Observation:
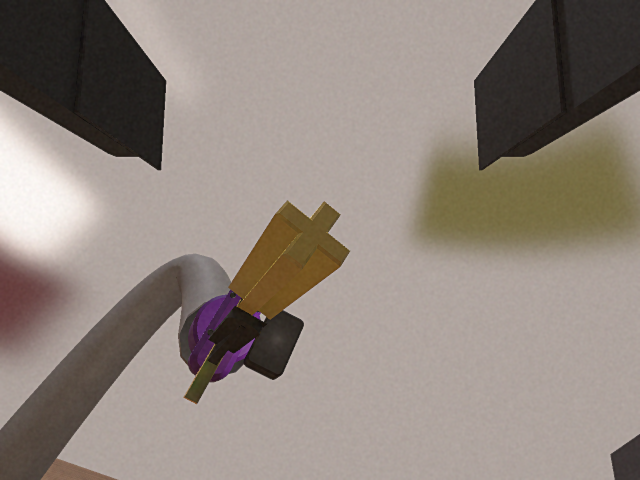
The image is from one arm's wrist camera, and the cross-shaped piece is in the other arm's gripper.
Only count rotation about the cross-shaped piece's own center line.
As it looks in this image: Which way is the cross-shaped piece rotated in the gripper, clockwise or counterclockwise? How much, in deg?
clockwise, 8 degrees
